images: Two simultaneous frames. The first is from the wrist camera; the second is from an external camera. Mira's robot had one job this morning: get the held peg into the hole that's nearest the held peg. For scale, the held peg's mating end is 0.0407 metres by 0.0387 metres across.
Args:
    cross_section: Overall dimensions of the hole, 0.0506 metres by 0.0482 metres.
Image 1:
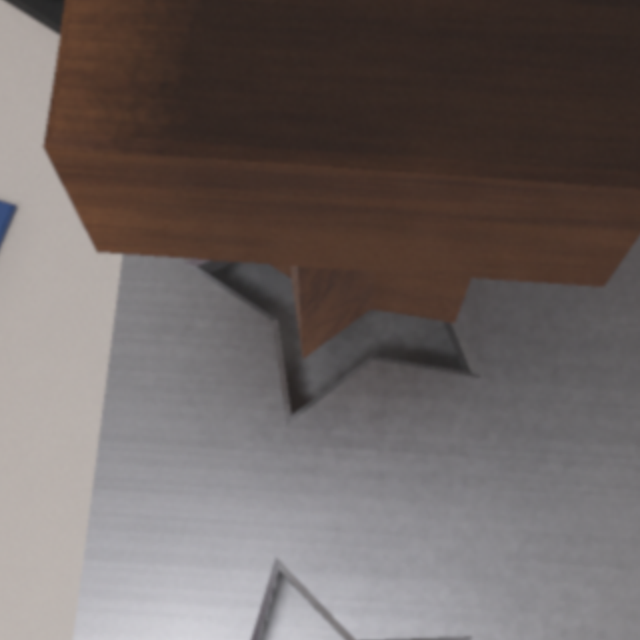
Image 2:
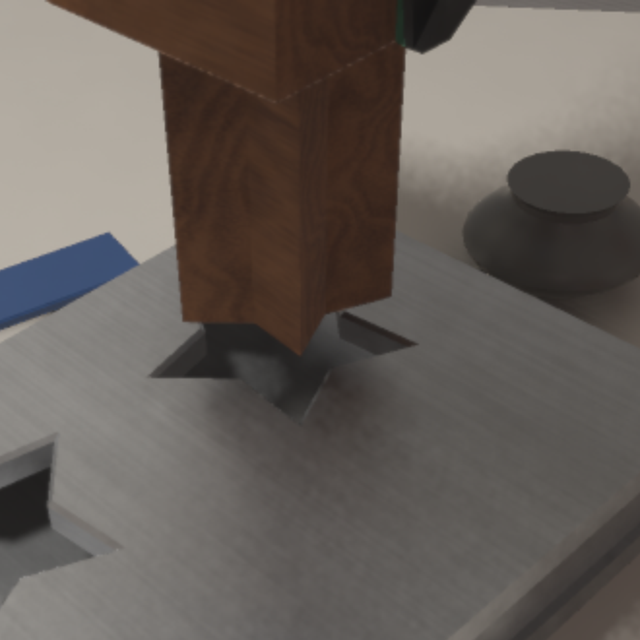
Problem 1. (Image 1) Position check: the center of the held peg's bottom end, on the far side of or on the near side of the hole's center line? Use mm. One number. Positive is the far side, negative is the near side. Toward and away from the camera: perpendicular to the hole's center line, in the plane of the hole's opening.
1.8
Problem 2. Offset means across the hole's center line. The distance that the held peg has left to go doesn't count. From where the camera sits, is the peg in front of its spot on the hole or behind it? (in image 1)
behind
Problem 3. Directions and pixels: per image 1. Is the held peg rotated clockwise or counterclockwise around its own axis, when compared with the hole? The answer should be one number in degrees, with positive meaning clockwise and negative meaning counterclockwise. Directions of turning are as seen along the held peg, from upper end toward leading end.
0
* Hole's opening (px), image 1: (350, 274)
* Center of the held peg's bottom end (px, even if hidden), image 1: (352, 246)
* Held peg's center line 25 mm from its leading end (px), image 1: (356, 180)
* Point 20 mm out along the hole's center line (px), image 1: (353, 229)
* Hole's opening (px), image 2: (276, 333)
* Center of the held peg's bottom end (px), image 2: (282, 294)
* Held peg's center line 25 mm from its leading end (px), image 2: (279, 181)
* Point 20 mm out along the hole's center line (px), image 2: (274, 249)
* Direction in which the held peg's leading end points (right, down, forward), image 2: [0.07, 0.71, 0.70]
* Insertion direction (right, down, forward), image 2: [0.06, 0.71, 0.70]
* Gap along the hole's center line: 8.8 mm
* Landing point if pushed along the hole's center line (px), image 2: (282, 329)
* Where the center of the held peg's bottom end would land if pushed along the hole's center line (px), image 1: (351, 265)
